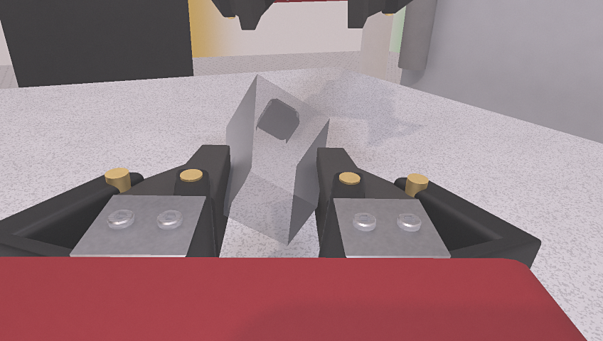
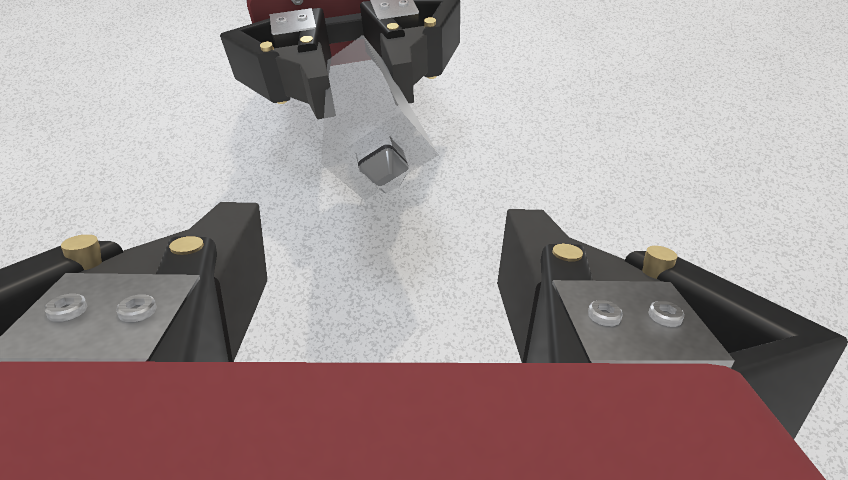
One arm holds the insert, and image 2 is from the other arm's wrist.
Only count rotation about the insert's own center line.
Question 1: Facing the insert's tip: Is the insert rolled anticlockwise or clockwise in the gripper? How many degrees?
anticlockwise, 30°
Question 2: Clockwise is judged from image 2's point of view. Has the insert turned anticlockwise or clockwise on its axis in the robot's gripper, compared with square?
anticlockwise
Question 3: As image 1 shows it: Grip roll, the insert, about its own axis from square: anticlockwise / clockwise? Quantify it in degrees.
clockwise, 30°
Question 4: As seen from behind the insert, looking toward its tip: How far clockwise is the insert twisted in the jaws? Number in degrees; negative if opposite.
+30
